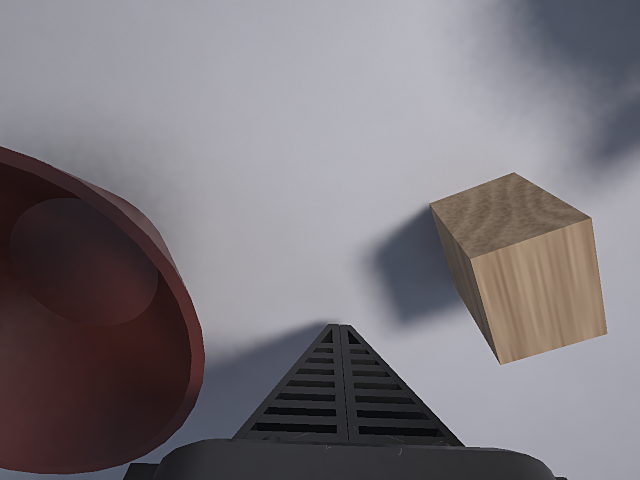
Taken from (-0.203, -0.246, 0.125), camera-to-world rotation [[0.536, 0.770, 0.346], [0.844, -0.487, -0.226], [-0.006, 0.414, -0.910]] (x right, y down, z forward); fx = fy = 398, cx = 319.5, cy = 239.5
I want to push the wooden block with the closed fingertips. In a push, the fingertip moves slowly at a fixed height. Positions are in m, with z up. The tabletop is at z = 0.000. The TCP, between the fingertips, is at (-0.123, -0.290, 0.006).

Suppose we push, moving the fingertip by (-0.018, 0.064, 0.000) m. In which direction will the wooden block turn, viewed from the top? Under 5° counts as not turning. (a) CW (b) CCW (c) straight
a
